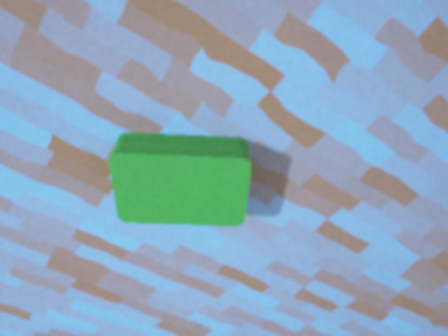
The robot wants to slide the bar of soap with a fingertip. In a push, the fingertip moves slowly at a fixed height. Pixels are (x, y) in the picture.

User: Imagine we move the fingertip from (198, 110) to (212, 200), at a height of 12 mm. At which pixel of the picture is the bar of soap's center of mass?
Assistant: (182, 181)

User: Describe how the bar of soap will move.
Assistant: It slides, and turns clockwise by about 35° (seen from above).
